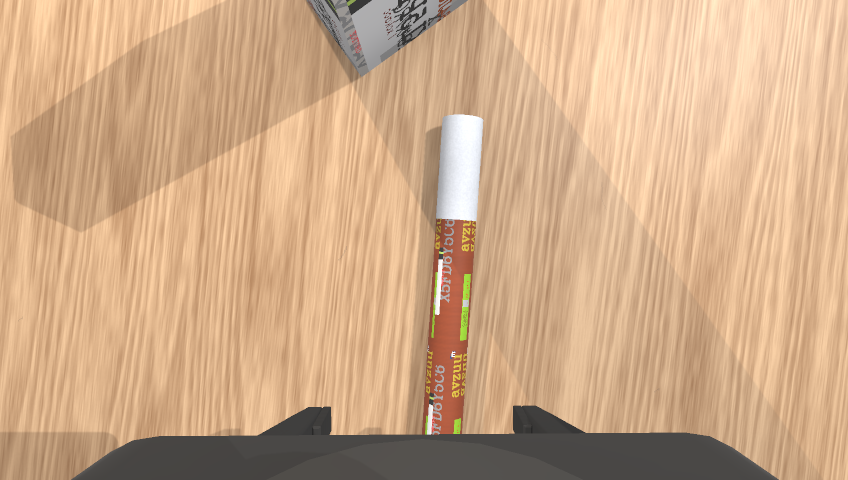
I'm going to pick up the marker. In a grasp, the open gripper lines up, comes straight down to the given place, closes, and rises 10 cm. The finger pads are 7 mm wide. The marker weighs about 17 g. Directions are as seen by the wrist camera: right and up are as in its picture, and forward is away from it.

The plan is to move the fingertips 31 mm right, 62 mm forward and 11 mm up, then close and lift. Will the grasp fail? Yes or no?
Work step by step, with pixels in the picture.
Open fingertips: (438, 334) and (562, 334)
Their height above the table: 11 mm
Way in: a finger hits the marker at (437, 344).
Answer: Yes
